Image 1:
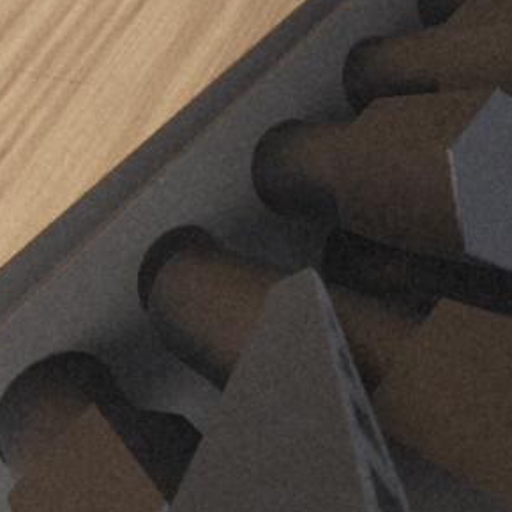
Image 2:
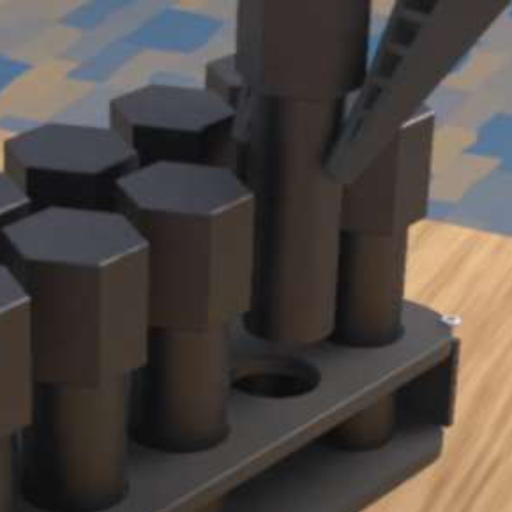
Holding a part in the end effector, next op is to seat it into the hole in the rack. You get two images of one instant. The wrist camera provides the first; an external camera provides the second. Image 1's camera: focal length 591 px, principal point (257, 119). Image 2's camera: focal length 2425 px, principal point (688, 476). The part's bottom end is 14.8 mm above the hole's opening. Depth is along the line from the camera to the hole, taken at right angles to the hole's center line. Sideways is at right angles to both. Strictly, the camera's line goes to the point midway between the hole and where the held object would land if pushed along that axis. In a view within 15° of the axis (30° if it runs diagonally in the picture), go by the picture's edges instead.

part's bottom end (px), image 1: (200, 300)
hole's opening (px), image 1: (189, 276)
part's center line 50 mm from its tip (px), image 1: (345, 376)
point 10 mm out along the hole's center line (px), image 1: (207, 284)
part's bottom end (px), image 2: (287, 323)
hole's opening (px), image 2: (272, 375)
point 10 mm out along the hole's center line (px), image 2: (274, 343)
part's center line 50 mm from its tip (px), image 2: (296, 153)
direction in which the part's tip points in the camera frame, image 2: [-0.13, 0.87, 0.48]
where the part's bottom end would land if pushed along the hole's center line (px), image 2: (285, 371)
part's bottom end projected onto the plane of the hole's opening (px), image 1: (174, 286)
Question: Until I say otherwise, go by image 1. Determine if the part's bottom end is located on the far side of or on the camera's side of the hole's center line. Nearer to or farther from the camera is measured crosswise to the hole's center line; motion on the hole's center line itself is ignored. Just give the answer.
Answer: camera's side
